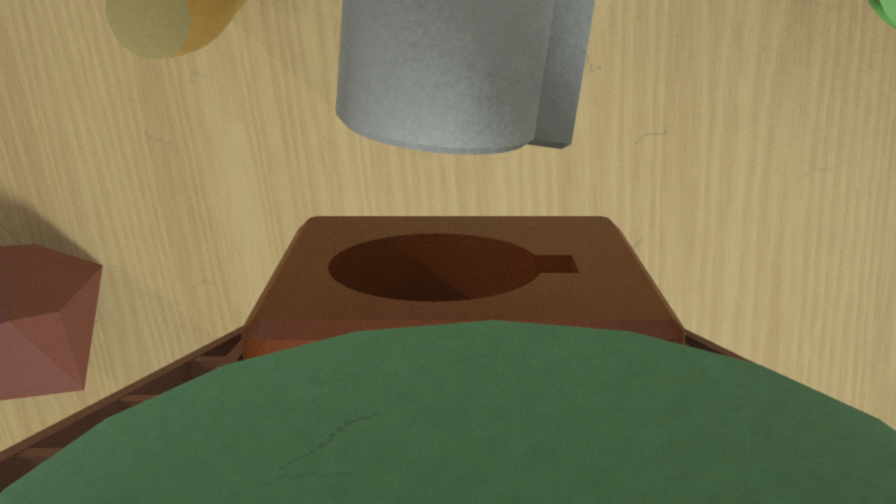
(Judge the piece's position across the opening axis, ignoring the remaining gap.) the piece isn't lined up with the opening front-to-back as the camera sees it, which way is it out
back, away from the camera

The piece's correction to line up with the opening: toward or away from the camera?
Toward

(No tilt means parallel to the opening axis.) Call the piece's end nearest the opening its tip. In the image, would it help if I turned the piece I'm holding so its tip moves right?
Yes

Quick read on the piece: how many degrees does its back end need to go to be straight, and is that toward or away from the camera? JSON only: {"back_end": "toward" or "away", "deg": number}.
{"back_end": "away", "deg": 4}
